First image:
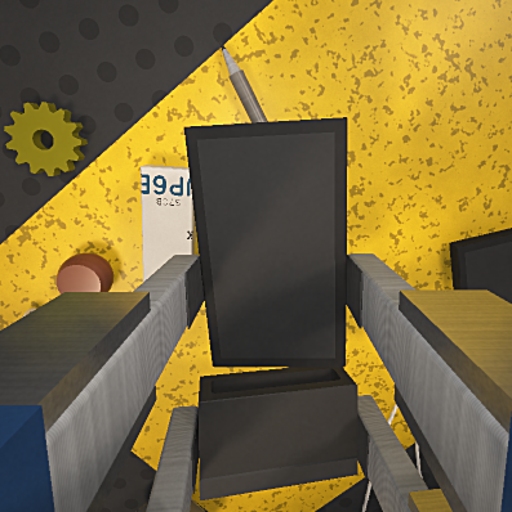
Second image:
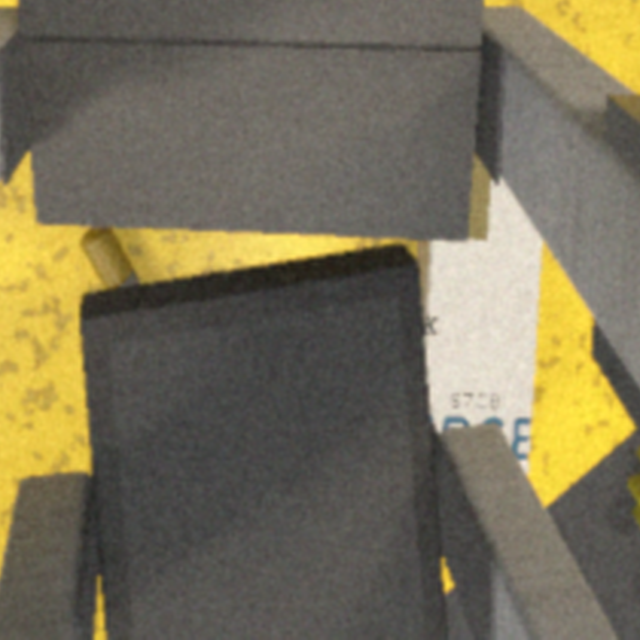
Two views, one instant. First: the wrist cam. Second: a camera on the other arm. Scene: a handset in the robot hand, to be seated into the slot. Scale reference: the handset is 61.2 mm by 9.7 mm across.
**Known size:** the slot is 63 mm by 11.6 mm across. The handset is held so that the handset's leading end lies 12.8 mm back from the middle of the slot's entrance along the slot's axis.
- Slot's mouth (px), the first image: (276, 380)
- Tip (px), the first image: (278, 360)
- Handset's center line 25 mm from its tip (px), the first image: (275, 312)
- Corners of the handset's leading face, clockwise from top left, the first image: (216, 353), (342, 352), (346, 367), (211, 367)
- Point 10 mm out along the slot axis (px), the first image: (276, 359)
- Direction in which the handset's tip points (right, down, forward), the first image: [0.06, 0.96, 0.26]
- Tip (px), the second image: (251, 277)
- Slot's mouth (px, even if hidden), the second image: (252, 195)
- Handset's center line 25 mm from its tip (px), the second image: (262, 414)
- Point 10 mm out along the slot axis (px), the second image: (252, 242)
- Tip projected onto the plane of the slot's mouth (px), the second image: (251, 215)
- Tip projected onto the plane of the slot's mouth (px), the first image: (278, 386)

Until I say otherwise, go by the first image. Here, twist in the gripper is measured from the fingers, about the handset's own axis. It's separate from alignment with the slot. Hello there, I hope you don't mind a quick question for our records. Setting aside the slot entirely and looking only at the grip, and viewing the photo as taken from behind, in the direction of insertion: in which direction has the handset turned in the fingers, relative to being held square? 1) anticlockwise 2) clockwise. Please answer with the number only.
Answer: 2

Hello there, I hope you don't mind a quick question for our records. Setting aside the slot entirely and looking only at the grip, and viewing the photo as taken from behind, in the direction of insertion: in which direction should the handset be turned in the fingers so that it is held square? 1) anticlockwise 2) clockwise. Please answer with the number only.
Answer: 1

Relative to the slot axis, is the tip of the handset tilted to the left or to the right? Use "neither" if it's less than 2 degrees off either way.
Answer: Right

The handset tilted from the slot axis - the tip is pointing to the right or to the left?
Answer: Right

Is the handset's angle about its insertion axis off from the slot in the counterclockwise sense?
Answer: No.

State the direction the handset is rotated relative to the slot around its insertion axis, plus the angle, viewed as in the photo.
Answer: clockwise, 14°

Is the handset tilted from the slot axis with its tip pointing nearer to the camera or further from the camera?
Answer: Further

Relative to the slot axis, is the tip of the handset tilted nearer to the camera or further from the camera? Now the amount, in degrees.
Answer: 13 degrees further

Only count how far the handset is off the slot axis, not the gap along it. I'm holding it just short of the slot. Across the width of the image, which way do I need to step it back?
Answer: To the left.

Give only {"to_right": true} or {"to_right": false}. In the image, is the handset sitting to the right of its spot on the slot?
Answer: {"to_right": true}

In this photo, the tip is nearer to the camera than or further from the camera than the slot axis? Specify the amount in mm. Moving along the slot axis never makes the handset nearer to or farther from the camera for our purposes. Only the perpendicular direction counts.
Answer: 5.9 mm nearer

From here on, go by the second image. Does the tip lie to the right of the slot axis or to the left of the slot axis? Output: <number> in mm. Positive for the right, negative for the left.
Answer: -0.2
